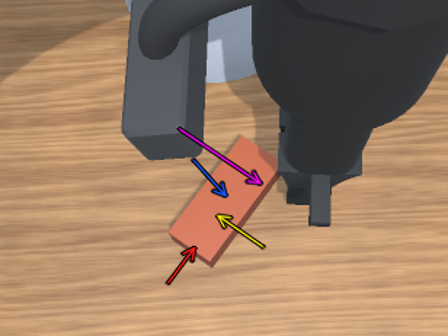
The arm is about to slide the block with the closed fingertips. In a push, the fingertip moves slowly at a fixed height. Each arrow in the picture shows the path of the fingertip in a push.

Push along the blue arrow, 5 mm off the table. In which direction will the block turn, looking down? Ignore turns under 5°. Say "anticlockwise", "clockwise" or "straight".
clockwise
